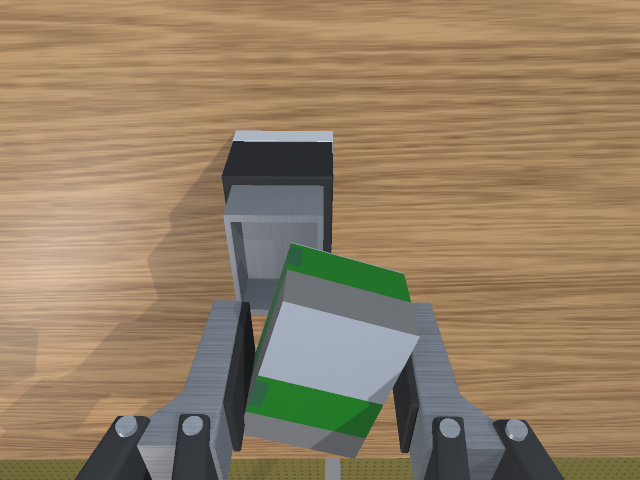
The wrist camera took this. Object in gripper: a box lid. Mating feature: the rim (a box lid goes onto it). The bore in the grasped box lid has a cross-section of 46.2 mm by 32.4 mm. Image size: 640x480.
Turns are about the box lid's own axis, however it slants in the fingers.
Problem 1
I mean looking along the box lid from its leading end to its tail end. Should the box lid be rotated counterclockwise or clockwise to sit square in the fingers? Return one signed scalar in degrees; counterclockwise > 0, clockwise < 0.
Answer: -17
